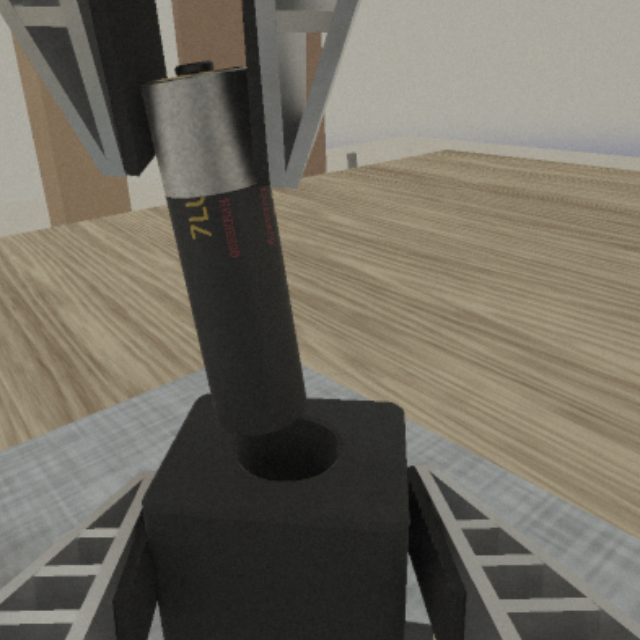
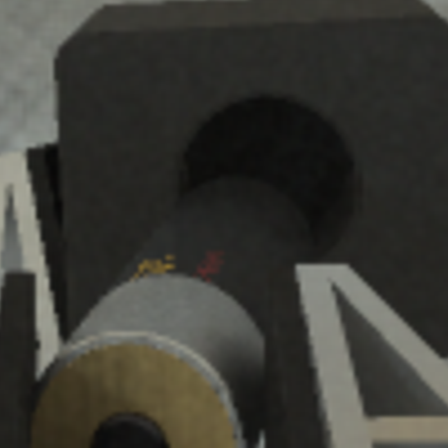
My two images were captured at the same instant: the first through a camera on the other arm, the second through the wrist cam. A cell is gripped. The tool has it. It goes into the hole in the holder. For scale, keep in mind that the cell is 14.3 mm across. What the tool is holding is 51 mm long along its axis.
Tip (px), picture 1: (262, 410)
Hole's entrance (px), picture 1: (287, 444)
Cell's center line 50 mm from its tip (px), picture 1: (195, 74)
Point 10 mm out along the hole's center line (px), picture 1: (285, 392)
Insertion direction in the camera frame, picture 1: [0.04, 0.93, 0.36]
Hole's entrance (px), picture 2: (267, 187)
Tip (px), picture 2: (237, 255)
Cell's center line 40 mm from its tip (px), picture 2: (160, 397)
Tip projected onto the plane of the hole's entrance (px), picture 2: (238, 232)
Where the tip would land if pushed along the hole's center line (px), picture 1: (265, 459)

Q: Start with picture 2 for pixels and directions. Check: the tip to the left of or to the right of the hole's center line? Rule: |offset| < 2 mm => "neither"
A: Left

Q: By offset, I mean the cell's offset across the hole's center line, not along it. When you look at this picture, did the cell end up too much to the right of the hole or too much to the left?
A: left

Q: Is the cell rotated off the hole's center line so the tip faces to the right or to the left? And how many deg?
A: Right, 7 deg

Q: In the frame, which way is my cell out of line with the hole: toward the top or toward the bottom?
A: bottom

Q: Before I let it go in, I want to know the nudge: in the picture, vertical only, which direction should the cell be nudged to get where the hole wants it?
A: Up

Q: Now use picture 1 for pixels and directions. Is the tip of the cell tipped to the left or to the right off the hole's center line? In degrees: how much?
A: Right, 7 deg

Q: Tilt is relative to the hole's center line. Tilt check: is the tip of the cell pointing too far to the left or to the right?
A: right

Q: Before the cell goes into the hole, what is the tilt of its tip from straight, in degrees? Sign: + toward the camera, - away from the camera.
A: +2°
